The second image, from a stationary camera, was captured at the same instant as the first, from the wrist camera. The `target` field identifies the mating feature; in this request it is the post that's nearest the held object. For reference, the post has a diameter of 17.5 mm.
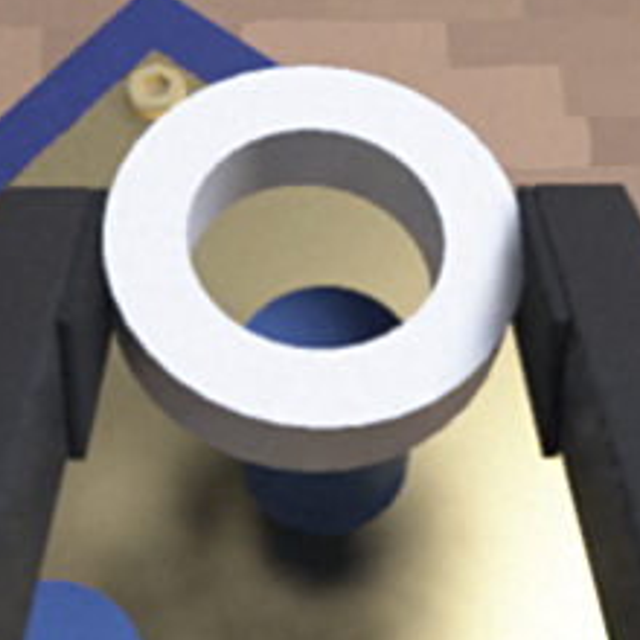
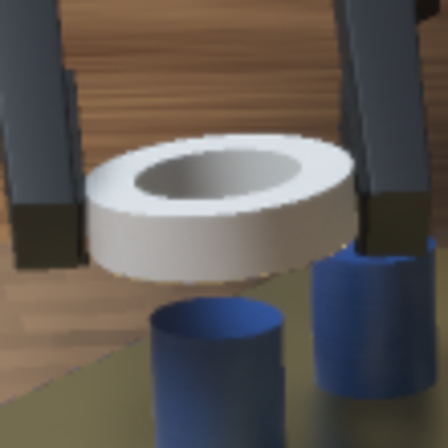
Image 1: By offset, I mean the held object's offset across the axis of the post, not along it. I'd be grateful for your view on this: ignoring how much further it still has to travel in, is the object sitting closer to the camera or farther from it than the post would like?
farther

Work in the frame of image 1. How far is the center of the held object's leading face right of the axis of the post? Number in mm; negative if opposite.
-1.6

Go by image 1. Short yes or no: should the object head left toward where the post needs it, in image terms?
No
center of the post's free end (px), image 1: (325, 366)
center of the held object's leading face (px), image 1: (308, 288)
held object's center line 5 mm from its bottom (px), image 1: (312, 259)
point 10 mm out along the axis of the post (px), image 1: (326, 313)
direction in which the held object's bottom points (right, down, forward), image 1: [-0.06, 0.51, 0.86]
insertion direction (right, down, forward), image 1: [0.02, 0.51, 0.86]
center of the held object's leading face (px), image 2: (225, 240)
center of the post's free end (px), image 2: (215, 317)
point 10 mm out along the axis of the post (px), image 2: (212, 244)
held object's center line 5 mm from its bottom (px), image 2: (221, 203)
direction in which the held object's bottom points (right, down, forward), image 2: [0.05, 0.88, 0.47]
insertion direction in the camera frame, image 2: [-0.03, 0.89, 0.46]
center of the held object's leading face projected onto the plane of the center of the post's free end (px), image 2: (228, 321)
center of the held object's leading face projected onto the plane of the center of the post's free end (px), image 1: (308, 348)

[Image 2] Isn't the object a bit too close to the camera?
Yes
